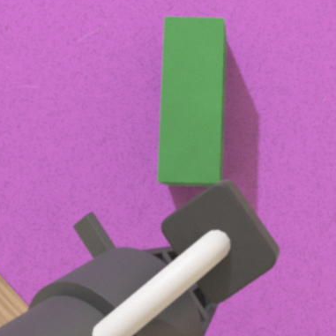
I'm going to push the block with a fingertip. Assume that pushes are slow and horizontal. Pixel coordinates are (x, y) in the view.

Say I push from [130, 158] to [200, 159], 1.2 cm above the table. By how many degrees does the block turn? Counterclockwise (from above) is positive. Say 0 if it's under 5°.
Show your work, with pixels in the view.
In the view, it goes mostly right.
The center of mass is at [194, 105]. Projected to the push's height, it's at [196, 109].
The push's line passes below the center of mass.
Pushing right, below the center of mass, turns it counterclockwise.
Answer: 26
